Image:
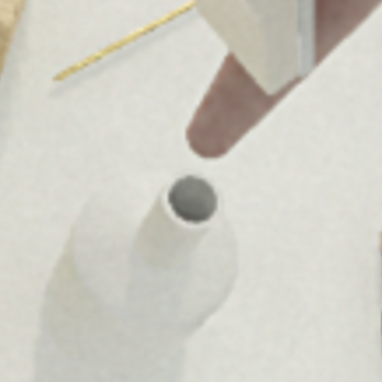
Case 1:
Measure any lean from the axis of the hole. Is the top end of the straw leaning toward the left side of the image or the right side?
Left side
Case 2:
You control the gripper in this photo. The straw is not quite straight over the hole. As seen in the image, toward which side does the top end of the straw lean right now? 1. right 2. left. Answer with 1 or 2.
2
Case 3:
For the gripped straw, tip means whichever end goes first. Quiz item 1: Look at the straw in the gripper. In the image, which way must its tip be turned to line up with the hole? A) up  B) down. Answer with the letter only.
B
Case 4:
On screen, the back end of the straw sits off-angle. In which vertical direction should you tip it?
Up
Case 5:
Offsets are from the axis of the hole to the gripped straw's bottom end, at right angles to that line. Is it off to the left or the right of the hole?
left
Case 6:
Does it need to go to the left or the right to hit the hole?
right
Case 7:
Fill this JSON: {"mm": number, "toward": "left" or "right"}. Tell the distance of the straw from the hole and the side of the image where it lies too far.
{"mm": 3.6, "toward": "left"}
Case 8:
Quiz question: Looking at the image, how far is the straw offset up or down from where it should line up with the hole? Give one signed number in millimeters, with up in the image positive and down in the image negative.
+3.7 mm
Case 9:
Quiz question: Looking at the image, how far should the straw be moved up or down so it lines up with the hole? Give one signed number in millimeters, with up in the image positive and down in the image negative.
-3.7 mm
